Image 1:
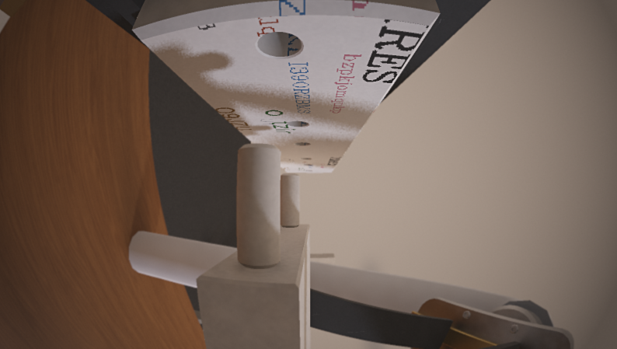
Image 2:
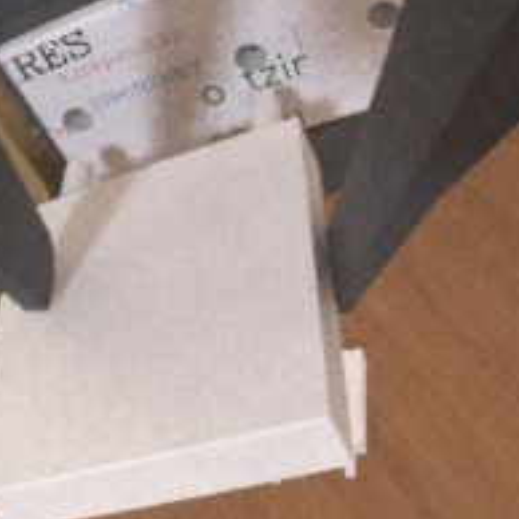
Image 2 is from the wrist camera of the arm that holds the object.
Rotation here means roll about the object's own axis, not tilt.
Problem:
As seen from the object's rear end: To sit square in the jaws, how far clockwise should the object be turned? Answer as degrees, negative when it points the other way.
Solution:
+23
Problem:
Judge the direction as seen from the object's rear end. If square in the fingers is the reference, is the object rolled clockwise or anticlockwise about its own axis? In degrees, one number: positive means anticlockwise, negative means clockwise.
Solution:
+23
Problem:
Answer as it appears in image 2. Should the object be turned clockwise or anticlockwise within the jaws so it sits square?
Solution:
clockwise
